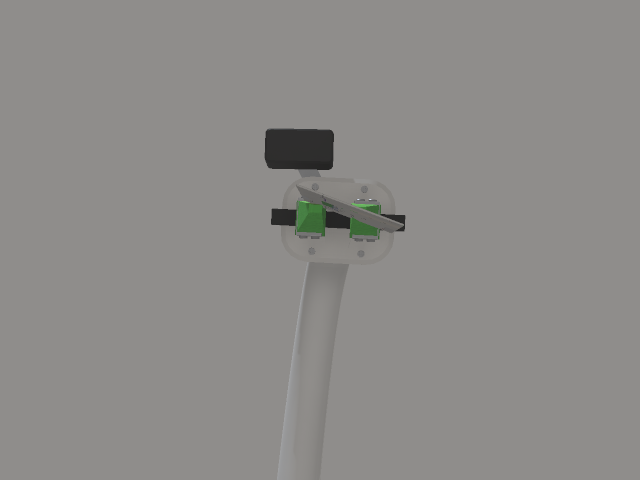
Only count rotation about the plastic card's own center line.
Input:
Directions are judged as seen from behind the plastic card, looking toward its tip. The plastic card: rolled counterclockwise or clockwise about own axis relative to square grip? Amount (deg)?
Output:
18° counterclockwise
